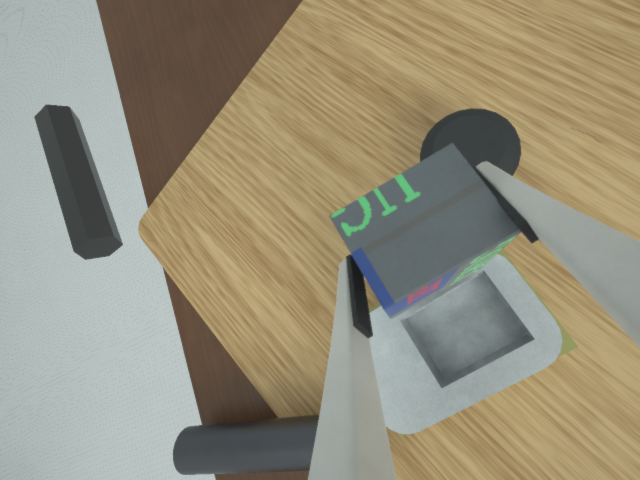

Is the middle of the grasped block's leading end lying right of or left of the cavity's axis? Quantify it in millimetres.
Left, 12.7 mm
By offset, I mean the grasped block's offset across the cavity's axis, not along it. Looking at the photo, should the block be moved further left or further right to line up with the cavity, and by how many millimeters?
Further right, 12.7 mm
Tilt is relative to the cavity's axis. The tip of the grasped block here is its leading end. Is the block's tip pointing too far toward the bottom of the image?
Yes
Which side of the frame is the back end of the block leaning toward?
Right
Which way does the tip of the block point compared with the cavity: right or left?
Left
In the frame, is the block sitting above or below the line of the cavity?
Above
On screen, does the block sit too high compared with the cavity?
Yes
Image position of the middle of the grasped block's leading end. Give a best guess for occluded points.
(413, 262)
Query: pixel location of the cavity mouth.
(462, 329)
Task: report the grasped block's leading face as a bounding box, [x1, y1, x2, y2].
[356, 211, 476, 317]
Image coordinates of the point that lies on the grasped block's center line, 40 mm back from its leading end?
(419, 225)
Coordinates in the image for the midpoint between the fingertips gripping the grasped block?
(410, 221)
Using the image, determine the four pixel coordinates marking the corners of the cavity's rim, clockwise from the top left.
(399, 320), (483, 270), (535, 339), (441, 388)
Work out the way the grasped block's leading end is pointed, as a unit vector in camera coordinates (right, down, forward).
[0.22, 0.25, 0.94]
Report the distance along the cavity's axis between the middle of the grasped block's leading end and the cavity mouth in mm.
Hard to tell when looking along the axis: roughly 7 to 21 mm. A look from the side would settle it.
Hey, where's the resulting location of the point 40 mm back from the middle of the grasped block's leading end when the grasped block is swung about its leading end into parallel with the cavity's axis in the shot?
(387, 244)
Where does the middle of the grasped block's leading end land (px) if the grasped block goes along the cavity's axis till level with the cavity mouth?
(418, 265)
